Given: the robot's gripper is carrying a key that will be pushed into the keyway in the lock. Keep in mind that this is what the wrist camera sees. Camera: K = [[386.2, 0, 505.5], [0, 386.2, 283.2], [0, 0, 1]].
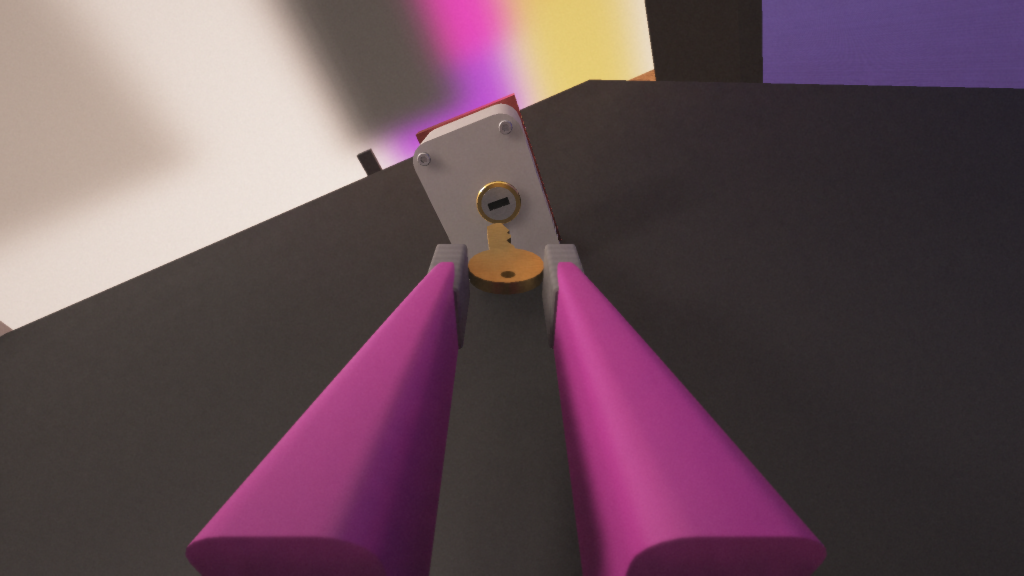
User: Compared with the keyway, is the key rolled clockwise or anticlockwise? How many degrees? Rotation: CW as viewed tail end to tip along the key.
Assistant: 20 degrees clockwise
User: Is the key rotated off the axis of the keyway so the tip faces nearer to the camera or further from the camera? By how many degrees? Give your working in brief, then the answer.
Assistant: Tip at [498, 226]
30 mm back along its center line: [504, 263]
If it were straight, that would be at [496, 268]
The difference has a component of 4.4 px nearer to the camera
At about 2.93 px/mm, that's 4.4 / 2.93 = 1.5 mm
Its tail end leans asin(1.5 / 30) = 3° that way, so its tip points further from the camera
Answer: 3 degrees further
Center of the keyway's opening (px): [498, 203]
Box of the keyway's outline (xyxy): [487, 196, 510, 211]
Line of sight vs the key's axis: 22 degrees
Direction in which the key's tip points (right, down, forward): [-0.09, -0.49, 0.87]
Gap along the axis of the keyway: 22.4 mm
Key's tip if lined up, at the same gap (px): [497, 226]
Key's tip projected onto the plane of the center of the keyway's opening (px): [499, 204]
